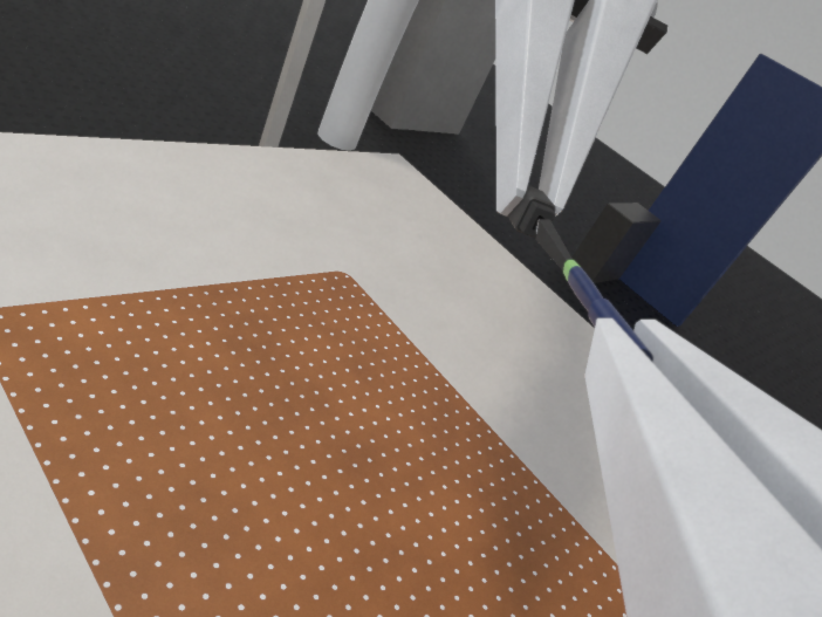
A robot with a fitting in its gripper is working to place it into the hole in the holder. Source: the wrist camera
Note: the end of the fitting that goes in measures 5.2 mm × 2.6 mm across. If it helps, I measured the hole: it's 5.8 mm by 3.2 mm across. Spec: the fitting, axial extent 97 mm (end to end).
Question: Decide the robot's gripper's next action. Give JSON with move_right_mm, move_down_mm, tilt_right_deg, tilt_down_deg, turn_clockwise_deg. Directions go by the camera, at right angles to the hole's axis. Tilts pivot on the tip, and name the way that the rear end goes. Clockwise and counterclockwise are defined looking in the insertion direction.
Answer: {"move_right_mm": 0.2, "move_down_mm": -0.1, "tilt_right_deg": 0, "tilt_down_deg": 0, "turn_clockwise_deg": 19}
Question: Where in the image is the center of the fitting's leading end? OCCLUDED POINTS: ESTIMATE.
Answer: (540, 225)
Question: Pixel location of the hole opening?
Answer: (539, 223)
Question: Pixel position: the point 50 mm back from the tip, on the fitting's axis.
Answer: (579, 282)
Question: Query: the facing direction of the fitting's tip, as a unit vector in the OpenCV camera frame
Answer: [-0.03, -0.48, 0.87]
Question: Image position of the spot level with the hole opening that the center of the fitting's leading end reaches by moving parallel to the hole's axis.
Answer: (538, 223)
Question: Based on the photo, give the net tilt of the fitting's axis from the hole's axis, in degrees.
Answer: 0°
